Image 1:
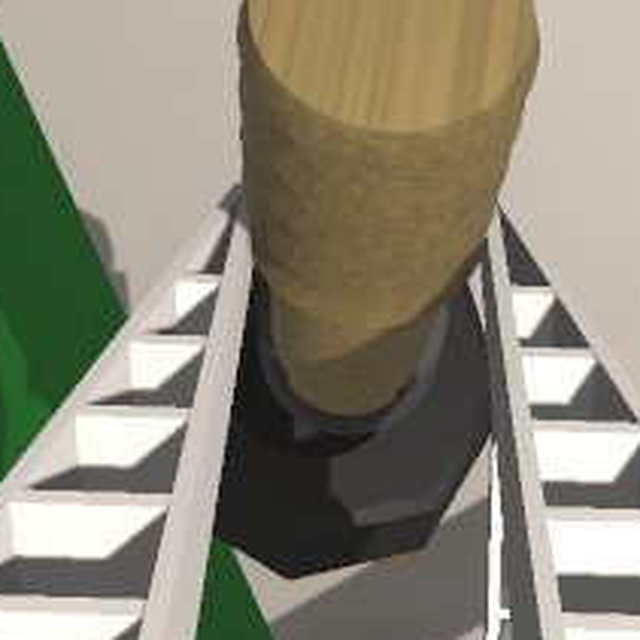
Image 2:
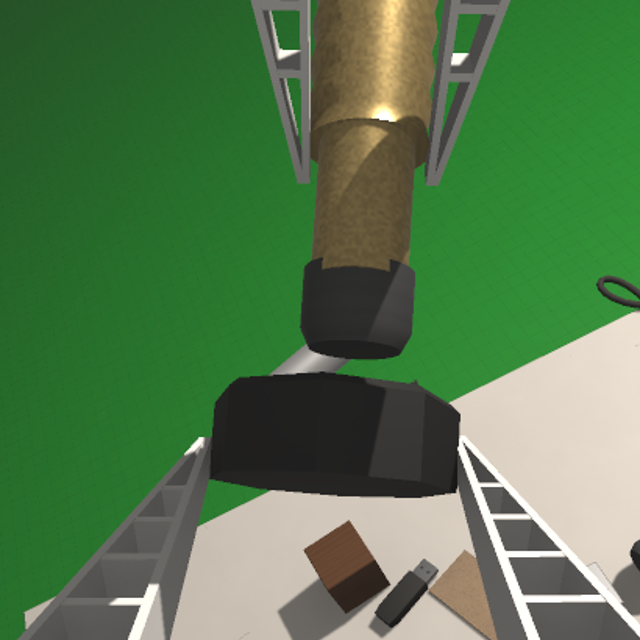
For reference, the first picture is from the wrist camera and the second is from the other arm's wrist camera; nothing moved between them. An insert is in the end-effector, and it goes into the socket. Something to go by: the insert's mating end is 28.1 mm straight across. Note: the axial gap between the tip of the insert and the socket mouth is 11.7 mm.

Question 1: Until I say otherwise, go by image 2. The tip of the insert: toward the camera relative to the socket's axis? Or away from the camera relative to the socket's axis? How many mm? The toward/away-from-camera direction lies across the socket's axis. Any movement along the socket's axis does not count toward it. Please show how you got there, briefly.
Image 2: leading end at (354, 350), socket at (330, 396)
Image 1: leading end at (347, 360), socket at (312, 379)
Let g be the gap along the axis, d the offset away from image 2's camera, and s the offset to the right in image 2
s ≈ 5.3 mm
In image 2 it looks 11.9 mm out along the axis: 0.98 g - 0.21 d = 11.9
In image 1 it looks 3.4 mm out along the axis: 0.42 g + 0.91 d + 0.01 s = 3.4
Solving: g = 11.8 mm, d = -1.8 mm
Answer: Toward, 1.8 mm
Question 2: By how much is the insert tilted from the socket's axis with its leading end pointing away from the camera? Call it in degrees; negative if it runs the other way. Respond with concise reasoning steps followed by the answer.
Leading end at (354, 350)
50 mm back along its center line: (366, 155)
If it were straight, that would be at (366, 162)
The difference has a component of 7.1 px toward the camera
At about 2.05 px/mm, that's 7.1 / 2.05 = 3.5 mm
Its tail end leans asin(3.5 / 50) = 4° that way, so its leading end points away from the camera
Answer: 4
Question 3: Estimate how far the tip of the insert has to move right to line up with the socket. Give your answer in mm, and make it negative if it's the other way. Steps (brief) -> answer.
Leading end at (354, 350), socket at (330, 396)
Gap along the axis ≈ 11.7 mm
Pushed straight in, it lands at (351, 396)
Its miss has a component of 21.1 px right
Scale that way ≈ 4.0 px/mm
Offset = 21.1 / 4.0 = 5.3 mm
Answer: -5.3
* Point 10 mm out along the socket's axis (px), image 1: (314, 353)
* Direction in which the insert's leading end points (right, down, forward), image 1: [-0.07, 0.45, 0.89]
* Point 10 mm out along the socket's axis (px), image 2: (333, 357)
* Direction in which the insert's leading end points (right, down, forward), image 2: [-0.06, 1.00, -0.05]
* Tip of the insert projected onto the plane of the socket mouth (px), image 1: (343, 390)
